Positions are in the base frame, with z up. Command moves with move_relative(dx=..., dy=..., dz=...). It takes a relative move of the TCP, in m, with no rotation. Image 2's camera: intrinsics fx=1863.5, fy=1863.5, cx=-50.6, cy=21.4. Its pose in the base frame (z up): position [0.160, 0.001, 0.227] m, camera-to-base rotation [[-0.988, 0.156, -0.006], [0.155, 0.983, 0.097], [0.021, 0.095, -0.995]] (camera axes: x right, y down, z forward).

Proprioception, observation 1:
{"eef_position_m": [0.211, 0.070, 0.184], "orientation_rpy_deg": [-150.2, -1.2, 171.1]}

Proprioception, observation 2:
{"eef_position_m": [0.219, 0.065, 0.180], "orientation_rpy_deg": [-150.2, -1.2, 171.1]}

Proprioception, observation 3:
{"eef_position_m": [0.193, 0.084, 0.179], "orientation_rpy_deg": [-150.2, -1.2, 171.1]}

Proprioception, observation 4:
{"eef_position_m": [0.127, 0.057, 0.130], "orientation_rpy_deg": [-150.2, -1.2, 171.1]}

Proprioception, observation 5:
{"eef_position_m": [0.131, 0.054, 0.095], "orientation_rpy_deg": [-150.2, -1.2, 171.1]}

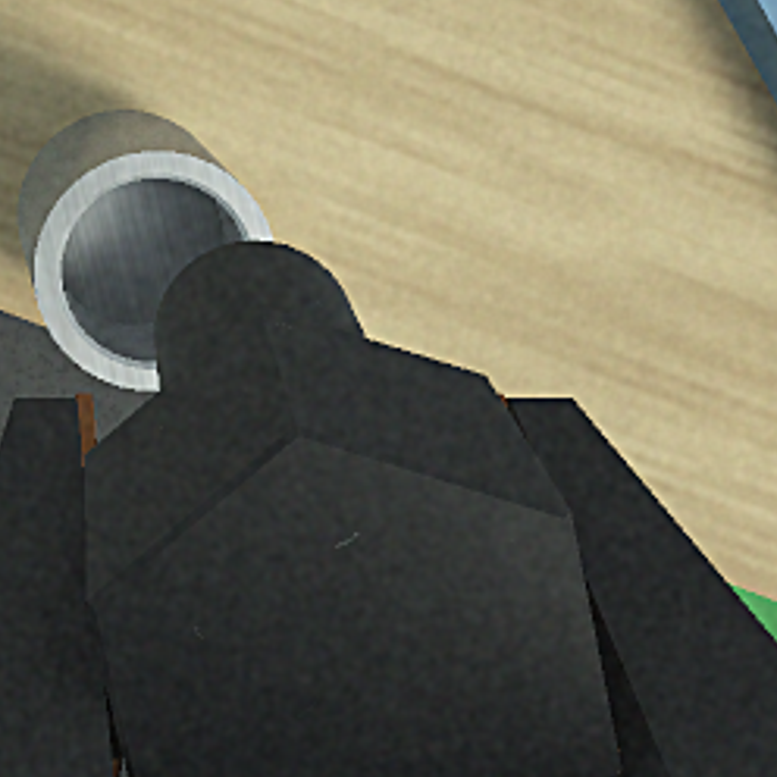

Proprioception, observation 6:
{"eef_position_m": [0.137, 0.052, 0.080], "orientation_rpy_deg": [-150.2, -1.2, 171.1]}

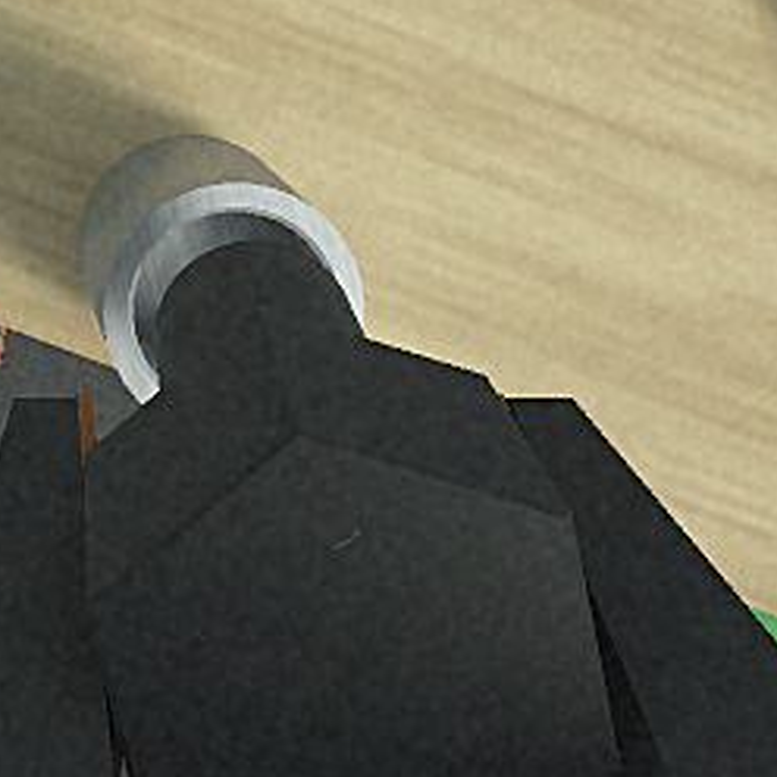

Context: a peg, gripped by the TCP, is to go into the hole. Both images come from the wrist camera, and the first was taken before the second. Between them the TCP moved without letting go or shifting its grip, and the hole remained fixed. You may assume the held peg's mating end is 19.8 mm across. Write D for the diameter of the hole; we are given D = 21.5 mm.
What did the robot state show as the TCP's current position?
[0.137, 0.052, 0.080]
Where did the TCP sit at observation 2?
[0.219, 0.065, 0.180]
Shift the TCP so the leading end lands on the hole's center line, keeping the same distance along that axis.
move_relative(dx=0.000, dy=0.001, dz=0.000)
